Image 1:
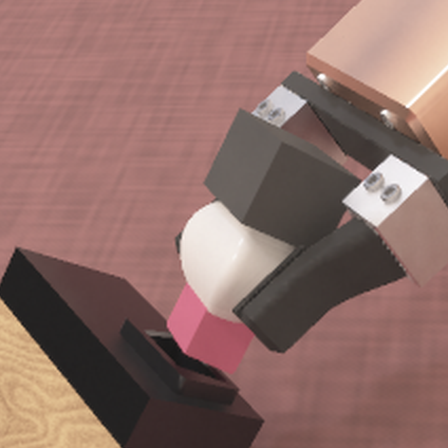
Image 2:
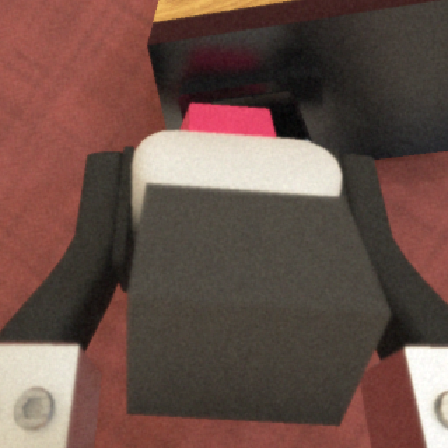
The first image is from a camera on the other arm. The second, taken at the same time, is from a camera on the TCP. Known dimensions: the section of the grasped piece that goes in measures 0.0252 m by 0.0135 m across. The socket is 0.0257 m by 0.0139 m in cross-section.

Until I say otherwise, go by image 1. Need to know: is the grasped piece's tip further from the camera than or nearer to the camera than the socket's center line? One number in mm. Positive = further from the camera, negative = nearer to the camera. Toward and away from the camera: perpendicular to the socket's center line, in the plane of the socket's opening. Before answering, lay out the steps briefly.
Image 1: tip at (196, 347), socket at (182, 353)
Image 2: tip at (226, 130), socket at (253, 124)
Let g be the gap along the axis, d the offset away from image 1's camera, and s the offset to the right in image 1
s ≈ 2.5 mm
In image 1 it looks 3.1 mm out along the axis: 0.96 g + 0.29 d = 3.1
In image 2 it looks -6.3 mm across the axis (right is positive): 0.72 d - 0.69 s = -6.3
Solving: g = 5.1 mm, d = -6.4 mm
So: -6.4
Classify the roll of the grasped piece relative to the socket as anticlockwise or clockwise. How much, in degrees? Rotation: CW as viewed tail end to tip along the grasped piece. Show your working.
Across its tip, its midline runs from (175, 340) to (216, 354)
Matched to the socket, that would run from (178, 342) to (214, 351)
So it's rolled about 14° clockwise
So: Clockwise, 14°
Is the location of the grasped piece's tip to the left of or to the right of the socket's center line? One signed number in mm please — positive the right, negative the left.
2.5
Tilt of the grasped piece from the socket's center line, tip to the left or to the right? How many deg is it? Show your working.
Tip at (196, 347)
50 mm back along its center line: (282, 178)
If it were straight, that would be at (284, 179)
The difference has a component of 2.8 px to the left
At about 3.99 px/mm, that's 2.8 / 3.99 = 0.7 mm
Its tail end leans asin(0.7 / 50) = 1° that way, so its tip points to the right
So: Right, 1°
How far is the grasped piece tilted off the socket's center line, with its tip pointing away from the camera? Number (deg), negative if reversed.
0
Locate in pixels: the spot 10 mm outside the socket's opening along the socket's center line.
(199, 321)
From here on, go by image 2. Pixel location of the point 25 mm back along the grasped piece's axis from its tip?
(231, 198)
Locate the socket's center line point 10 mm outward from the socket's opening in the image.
(256, 146)
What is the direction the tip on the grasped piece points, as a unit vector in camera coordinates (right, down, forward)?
[0.01, -0.55, 0.84]
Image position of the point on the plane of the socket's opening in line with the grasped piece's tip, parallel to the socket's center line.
(225, 119)
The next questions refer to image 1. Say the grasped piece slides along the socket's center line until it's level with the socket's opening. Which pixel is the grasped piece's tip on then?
(188, 363)
